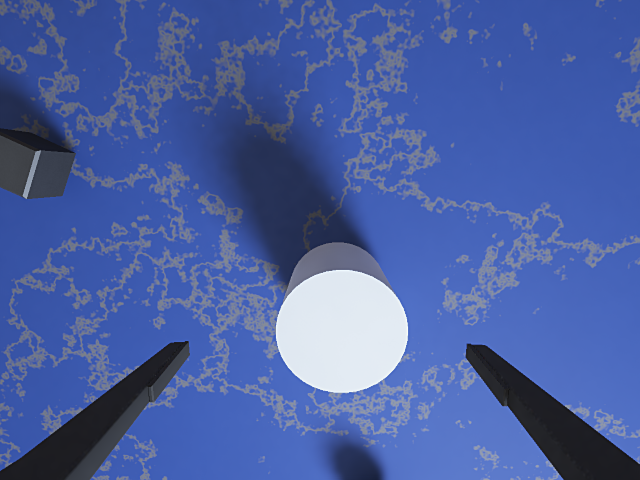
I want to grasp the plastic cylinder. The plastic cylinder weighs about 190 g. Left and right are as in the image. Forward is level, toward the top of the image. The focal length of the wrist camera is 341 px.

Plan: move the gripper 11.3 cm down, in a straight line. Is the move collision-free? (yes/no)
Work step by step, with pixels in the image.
Path of the gripper's tip: (326, 349) to (326, 266)
Height above the table: 10.3 cm to -1.0 cm
After 10.4 cm, a finger hits the table at (250, 266).
Answer: no

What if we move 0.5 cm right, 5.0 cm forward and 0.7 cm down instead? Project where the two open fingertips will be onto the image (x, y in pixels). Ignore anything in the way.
(200, 210) and (483, 210)

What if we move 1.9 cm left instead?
(137, 347) and (412, 349)

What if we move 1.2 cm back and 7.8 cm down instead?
(242, 301) and (411, 302)

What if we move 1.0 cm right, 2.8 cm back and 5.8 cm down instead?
(253, 341) and (438, 343)

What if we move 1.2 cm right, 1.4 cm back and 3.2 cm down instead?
(244, 341) and (462, 343)

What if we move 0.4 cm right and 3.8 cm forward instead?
(191, 246) and (485, 247)

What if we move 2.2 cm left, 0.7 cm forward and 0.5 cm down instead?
(135, 323) and (401, 325)

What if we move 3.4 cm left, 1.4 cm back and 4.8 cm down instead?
(162, 326) and (358, 328)
